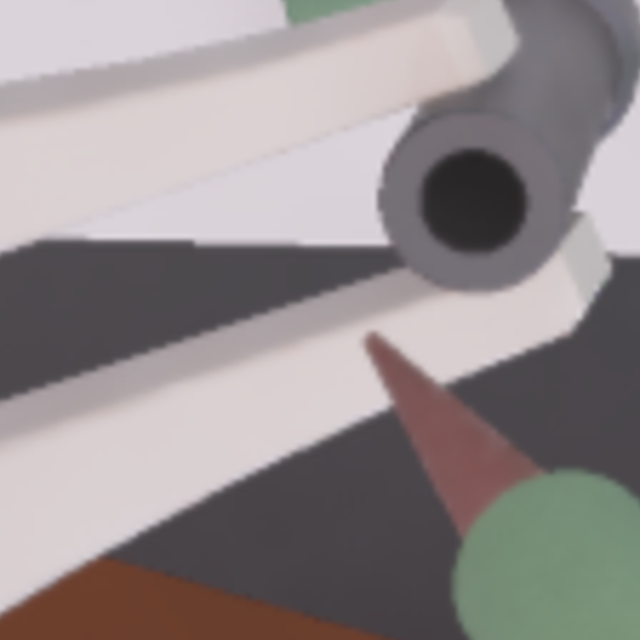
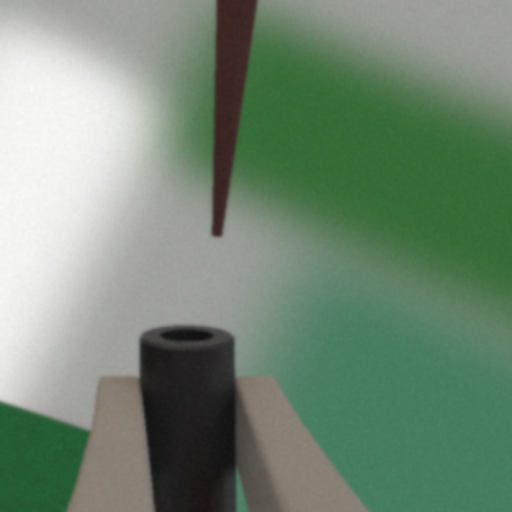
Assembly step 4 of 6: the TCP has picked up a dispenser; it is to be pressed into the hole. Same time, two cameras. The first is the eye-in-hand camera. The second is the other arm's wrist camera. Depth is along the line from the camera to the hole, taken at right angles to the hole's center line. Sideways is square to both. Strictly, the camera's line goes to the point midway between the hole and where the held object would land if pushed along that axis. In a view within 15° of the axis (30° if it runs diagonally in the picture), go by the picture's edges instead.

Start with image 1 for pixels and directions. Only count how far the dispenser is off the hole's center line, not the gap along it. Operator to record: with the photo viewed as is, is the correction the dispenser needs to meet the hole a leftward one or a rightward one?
Rightward
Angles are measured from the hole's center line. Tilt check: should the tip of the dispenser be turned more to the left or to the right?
right
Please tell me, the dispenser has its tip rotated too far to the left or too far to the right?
Too far to the left.
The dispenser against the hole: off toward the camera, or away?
away
